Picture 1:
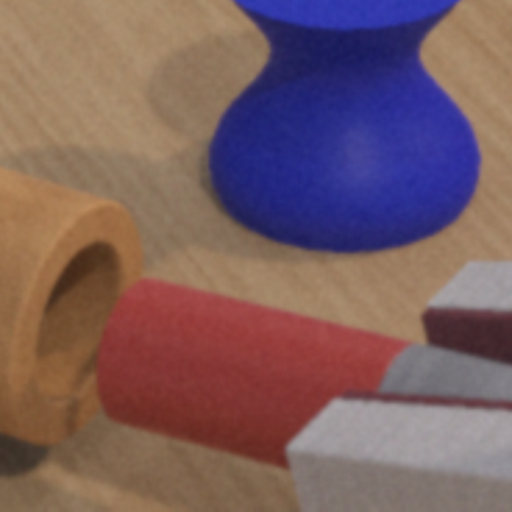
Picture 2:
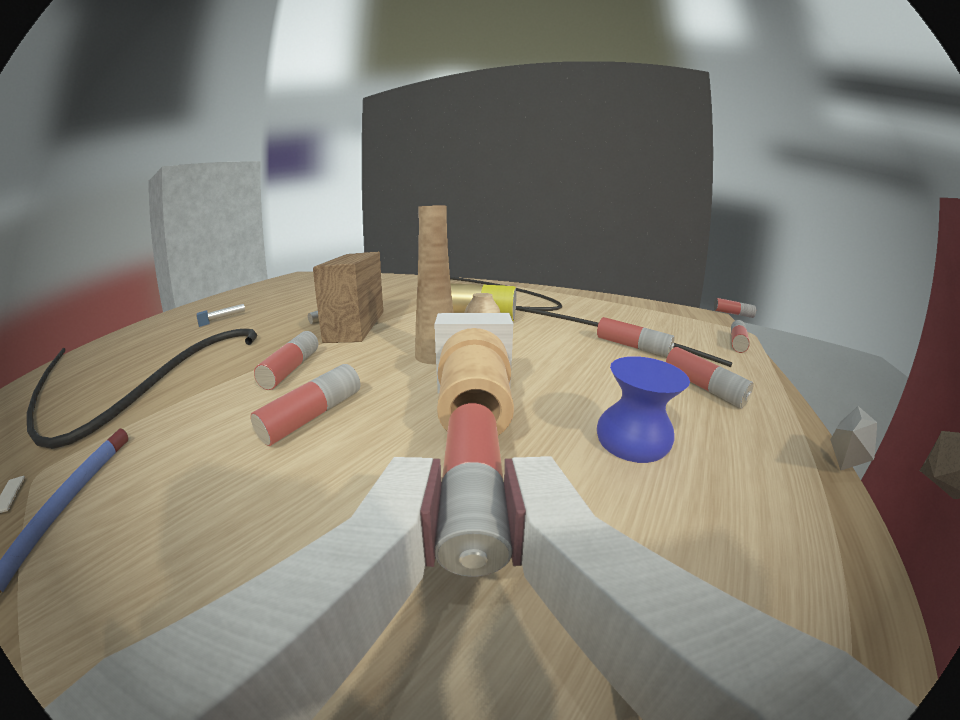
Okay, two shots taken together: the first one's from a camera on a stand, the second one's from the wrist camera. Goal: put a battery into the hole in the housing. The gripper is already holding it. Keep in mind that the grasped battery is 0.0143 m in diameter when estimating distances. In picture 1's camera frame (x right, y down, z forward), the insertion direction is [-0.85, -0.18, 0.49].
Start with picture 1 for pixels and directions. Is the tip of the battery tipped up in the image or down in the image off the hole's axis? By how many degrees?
Down, 3 deg

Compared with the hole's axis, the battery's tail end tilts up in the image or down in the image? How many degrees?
Up, 3 deg

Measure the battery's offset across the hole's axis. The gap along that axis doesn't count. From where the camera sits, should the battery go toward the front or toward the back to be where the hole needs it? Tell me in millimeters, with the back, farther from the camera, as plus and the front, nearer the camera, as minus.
+0.8 mm

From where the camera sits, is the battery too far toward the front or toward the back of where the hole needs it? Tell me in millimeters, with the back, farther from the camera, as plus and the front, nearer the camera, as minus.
-0.8 mm

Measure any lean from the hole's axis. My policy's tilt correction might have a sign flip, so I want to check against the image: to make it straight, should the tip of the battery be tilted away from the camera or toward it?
The tip should be tilted toward the camera.

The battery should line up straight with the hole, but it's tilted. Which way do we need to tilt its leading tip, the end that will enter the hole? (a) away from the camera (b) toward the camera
b

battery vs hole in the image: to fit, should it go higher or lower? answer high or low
high

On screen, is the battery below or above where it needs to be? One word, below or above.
below
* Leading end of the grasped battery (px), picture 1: [133, 349]
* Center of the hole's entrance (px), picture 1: [80, 323]
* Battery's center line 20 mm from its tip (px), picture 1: [313, 396]
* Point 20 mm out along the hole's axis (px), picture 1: [258, 382]
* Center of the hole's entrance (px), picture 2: [475, 411]
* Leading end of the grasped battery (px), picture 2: [472, 424]
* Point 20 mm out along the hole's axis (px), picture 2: [476, 450]
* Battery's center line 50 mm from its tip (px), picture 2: [473, 556]
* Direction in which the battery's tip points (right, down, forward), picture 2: [-0.02, -0.33, 0.95]
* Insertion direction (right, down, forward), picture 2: [-0.03, -0.40, 0.92]
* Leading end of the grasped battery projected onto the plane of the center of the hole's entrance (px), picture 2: [472, 412]
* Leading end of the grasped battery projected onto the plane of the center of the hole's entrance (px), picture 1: [74, 330]

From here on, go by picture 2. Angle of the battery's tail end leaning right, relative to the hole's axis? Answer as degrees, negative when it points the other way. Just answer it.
0

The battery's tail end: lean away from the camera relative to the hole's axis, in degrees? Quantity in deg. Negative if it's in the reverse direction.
-4
